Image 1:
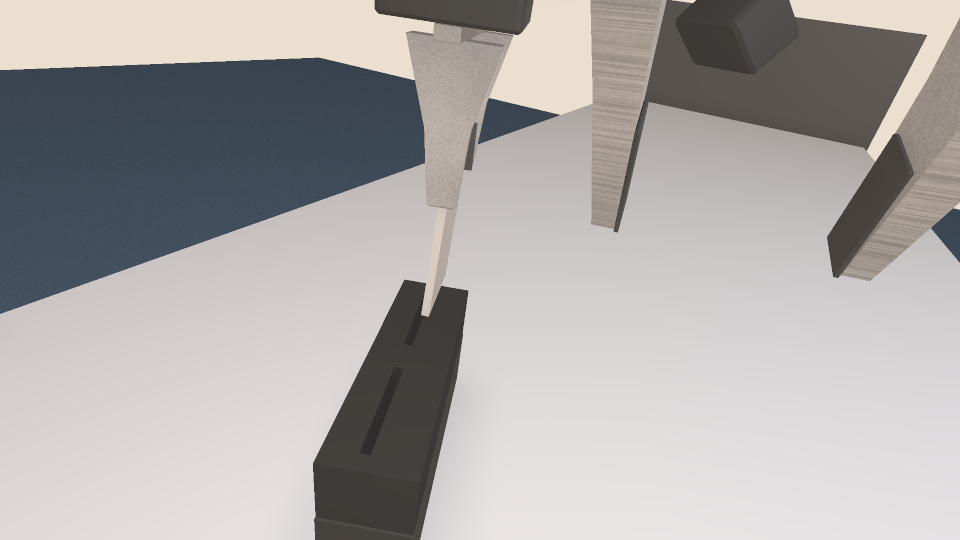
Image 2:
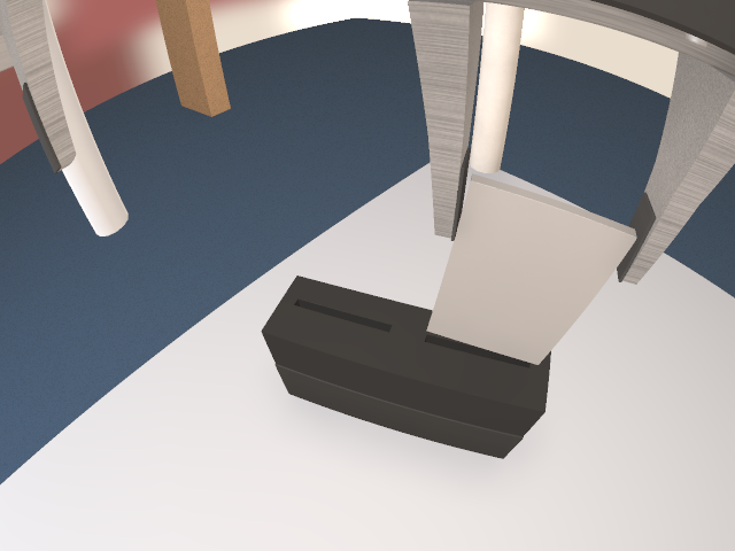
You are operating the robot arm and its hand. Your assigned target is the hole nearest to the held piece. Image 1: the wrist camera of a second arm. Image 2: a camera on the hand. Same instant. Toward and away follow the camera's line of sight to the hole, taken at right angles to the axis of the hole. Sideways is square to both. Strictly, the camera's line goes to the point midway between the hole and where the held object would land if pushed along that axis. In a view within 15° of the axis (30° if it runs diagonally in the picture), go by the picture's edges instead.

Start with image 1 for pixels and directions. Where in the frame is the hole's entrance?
(419, 316)
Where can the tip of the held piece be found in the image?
(434, 293)
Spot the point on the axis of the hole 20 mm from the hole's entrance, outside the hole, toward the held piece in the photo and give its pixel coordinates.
(421, 288)
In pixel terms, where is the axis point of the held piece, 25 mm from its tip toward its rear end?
(440, 255)
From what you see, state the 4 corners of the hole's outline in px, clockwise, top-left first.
(424, 291), (432, 293), (412, 345), (403, 343)
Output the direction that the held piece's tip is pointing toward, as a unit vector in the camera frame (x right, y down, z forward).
[-0.19, 0.89, 0.41]
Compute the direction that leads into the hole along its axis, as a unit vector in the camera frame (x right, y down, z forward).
[-0.13, 0.86, 0.49]
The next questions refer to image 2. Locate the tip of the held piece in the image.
(484, 345)
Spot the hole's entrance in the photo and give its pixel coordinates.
(478, 351)
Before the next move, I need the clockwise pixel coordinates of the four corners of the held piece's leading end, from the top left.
(428, 323), (538, 357), (538, 365), (426, 331)
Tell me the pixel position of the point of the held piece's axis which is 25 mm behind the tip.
(501, 316)
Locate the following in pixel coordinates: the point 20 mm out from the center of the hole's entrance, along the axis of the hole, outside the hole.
(486, 329)
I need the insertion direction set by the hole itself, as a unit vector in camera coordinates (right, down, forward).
[0.04, 0.68, 0.73]
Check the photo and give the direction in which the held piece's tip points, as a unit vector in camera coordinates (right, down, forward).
[-0.04, 0.63, 0.78]
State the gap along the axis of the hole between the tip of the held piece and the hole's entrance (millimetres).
17.8
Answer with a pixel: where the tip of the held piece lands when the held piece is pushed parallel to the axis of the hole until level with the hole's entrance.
(476, 364)
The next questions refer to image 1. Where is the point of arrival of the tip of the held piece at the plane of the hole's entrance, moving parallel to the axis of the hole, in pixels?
(431, 318)
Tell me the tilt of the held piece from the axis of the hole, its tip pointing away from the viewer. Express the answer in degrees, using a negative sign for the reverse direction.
-5
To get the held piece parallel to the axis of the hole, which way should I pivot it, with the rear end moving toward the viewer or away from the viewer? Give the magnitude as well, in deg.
5° toward
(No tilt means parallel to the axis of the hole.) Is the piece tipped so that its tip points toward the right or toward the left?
Its tip points toward the left.
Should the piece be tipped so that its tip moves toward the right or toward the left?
Its tip should move toward the right.
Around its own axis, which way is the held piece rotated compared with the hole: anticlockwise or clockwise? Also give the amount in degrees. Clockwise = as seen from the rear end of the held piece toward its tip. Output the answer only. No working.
0°
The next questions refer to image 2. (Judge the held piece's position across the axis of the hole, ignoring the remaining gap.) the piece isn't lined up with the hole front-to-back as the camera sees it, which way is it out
forward, toward the camera
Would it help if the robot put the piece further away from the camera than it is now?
Yes
